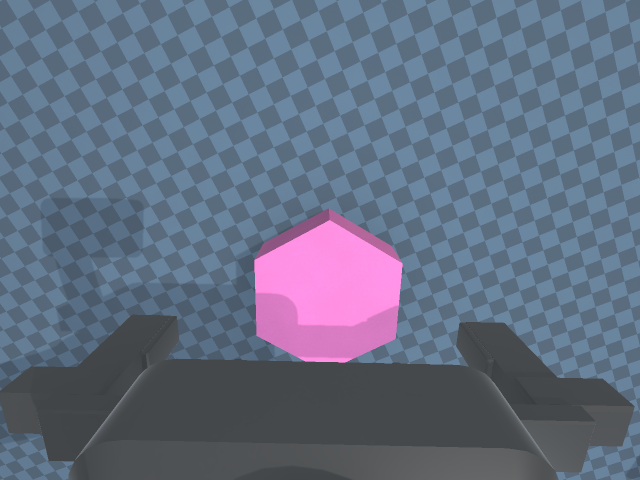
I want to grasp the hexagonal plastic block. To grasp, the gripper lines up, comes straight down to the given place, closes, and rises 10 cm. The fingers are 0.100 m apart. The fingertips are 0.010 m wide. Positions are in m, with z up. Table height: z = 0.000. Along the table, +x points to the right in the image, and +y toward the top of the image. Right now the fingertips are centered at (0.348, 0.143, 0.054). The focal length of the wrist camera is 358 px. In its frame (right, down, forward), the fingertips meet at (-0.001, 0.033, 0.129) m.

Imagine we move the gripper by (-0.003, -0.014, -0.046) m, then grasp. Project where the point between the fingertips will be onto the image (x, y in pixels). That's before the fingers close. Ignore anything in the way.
(313, 306)

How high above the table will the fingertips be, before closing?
0.008 m

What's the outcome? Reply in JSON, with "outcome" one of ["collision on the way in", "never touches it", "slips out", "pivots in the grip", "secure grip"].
{"outcome": "secure grip"}

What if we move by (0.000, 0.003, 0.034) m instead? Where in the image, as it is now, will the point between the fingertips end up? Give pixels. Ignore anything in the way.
(316, 388)
